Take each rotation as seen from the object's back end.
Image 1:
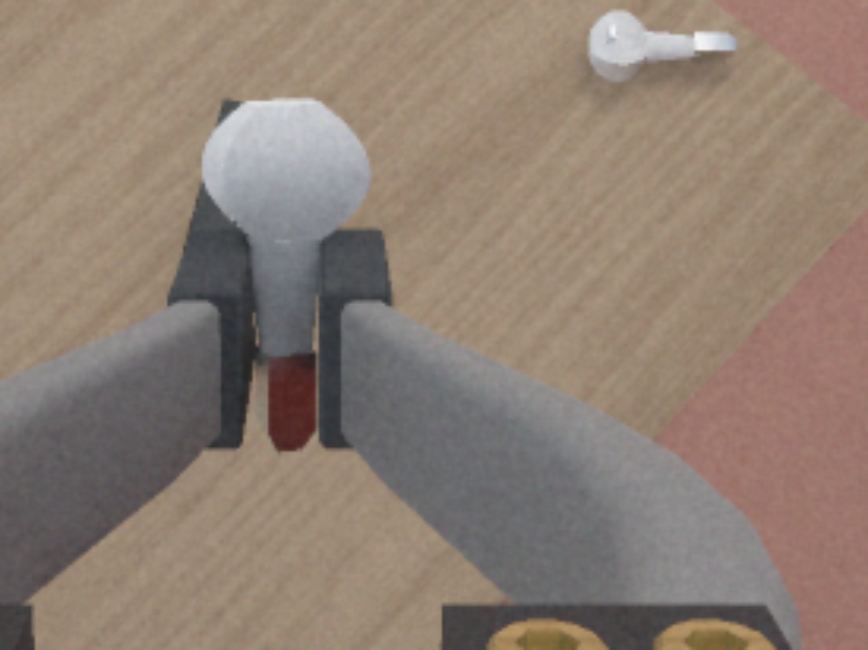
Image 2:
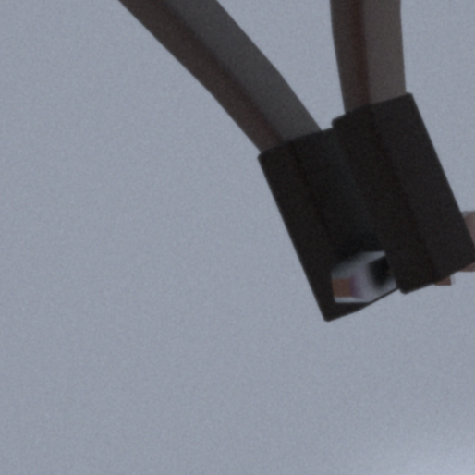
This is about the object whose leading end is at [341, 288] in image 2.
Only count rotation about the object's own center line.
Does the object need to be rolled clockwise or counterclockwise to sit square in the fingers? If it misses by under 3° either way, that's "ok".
clockwise

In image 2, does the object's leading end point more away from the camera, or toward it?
toward

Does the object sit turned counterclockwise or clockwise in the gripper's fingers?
counterclockwise
